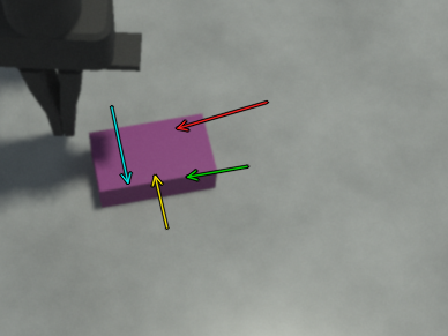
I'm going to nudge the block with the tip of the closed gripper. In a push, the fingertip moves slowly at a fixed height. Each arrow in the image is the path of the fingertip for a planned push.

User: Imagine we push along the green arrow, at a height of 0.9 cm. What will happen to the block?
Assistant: It slides, and turns clockwise by about 15° (seen from above).
